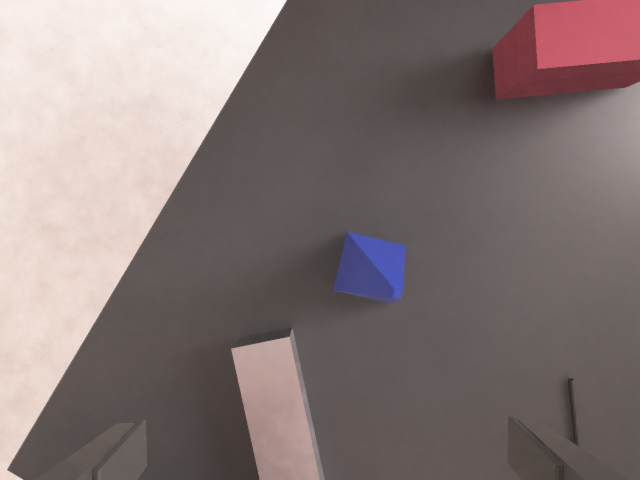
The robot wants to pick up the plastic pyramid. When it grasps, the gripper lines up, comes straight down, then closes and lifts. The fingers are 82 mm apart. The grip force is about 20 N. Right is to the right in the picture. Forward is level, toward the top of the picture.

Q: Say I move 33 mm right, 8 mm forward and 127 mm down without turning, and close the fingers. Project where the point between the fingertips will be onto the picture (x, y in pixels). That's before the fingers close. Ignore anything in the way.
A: [384, 297]

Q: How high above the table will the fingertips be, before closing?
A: 96 mm

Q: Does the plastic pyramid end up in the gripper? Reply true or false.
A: true
